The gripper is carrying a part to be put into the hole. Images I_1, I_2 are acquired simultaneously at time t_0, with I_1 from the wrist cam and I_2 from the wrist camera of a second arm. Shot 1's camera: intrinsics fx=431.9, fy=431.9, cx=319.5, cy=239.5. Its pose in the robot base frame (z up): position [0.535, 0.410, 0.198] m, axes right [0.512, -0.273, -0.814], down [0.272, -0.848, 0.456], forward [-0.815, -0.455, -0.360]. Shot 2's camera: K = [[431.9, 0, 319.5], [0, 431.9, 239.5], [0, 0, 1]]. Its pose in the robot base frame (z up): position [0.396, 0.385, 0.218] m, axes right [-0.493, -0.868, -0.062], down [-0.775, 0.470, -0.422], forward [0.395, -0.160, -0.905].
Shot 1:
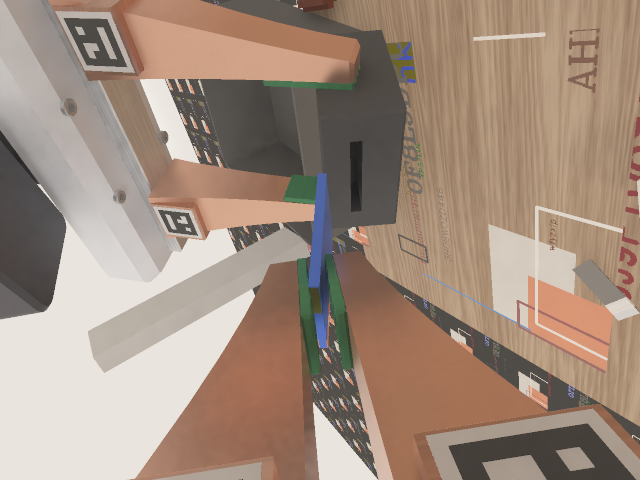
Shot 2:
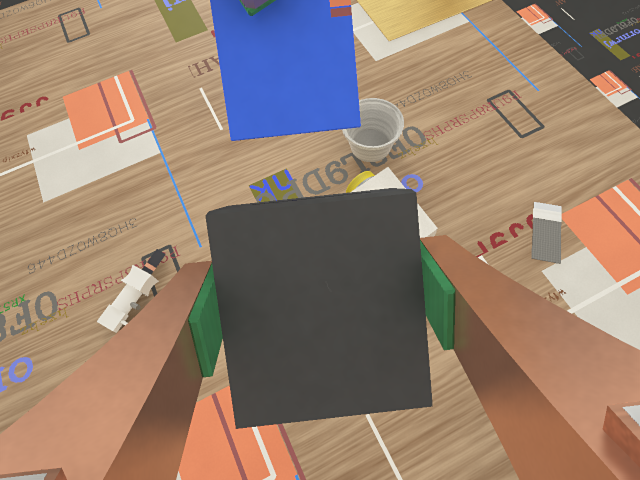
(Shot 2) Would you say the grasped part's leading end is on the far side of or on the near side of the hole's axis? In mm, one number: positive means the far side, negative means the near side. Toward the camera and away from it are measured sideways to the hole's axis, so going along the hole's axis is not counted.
-8.9
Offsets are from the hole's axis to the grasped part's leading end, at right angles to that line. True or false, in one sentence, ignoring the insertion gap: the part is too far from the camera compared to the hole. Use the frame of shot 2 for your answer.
False, it is not too far from the camera.
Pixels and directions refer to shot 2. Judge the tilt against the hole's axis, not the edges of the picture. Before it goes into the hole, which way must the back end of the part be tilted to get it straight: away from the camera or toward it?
The back end must be tilted 5.5° away from the camera.
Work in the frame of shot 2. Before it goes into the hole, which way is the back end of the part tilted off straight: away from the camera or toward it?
The back end is tilted 5.5° toward the camera.
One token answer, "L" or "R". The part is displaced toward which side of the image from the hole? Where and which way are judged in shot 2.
L
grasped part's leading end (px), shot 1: [325, 209]
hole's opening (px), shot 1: [356, 179]
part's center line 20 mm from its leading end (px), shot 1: [322, 273]
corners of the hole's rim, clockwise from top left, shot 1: [349, 141], [362, 140], [361, 211], [351, 211]
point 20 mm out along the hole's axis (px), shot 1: [364, 233]
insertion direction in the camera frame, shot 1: [-0.04, -0.75, 0.66]
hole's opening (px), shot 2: [311, 198]
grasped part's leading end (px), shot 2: [296, 134]
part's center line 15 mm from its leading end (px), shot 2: [286, 47]
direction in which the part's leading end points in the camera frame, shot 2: [0.11, 0.97, 0.23]
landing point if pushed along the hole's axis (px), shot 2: [303, 201]
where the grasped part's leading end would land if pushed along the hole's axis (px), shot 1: [323, 177]
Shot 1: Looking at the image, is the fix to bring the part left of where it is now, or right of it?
The fix is to bring it right.
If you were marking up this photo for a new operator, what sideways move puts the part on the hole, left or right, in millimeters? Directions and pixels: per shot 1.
Right, 8.8 mm
